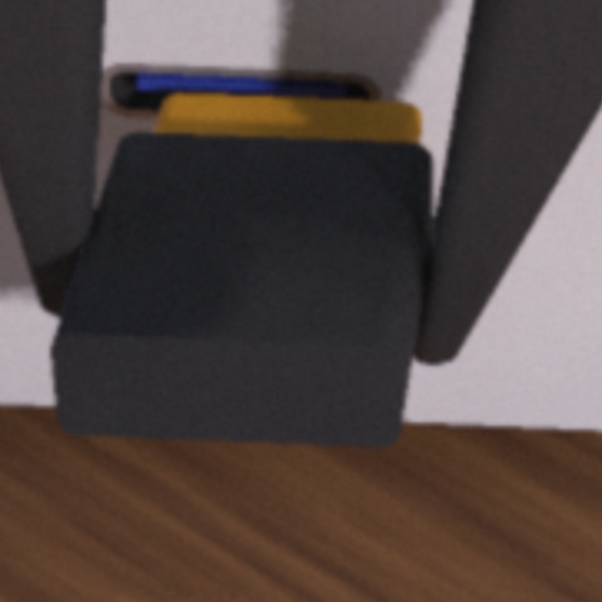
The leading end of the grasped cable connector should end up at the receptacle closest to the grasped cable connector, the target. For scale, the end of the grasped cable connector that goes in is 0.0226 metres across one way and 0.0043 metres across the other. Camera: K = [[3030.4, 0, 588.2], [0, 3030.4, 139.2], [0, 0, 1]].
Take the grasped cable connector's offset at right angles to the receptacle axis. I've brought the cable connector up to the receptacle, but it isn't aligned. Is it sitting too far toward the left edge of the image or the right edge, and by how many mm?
The right edge, 4.8 mm
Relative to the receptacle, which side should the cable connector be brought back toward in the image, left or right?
Left
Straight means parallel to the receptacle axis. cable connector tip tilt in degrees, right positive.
2.9
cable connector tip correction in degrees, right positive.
-2.9
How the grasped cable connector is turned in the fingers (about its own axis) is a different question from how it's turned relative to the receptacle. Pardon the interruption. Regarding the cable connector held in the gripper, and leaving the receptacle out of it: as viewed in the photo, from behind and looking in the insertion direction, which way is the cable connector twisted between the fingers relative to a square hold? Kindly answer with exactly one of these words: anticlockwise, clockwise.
anticlockwise
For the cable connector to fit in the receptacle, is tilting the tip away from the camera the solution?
No
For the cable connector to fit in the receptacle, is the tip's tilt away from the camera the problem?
Yes
